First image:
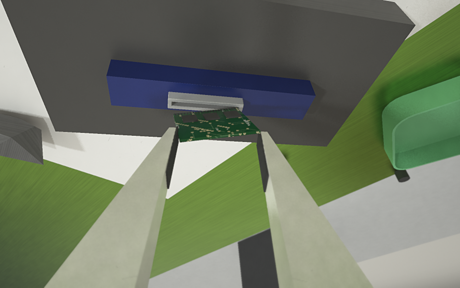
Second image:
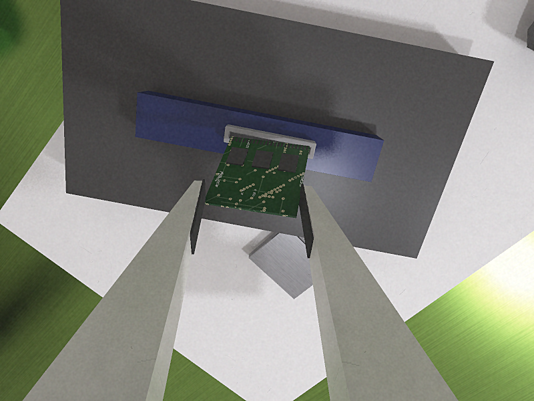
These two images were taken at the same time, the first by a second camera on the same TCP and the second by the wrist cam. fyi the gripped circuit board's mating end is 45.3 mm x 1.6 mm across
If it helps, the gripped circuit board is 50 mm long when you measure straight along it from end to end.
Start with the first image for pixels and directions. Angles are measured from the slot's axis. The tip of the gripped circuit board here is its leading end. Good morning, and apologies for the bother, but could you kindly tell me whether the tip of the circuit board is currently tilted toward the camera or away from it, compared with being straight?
Away
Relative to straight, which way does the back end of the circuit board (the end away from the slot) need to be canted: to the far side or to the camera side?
Far side
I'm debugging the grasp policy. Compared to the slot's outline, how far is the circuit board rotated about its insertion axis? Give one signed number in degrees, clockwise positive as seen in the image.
-7.7°
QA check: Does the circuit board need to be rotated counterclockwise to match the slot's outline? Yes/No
No
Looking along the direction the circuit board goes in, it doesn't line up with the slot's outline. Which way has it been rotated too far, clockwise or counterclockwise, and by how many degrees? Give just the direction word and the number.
counterclockwise 7.7
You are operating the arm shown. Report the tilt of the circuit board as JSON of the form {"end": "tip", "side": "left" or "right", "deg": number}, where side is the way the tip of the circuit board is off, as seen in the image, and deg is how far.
{"end": "tip", "side": "left", "deg": 8.8}
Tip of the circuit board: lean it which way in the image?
Right
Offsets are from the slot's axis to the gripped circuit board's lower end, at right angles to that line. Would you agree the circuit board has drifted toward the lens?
No
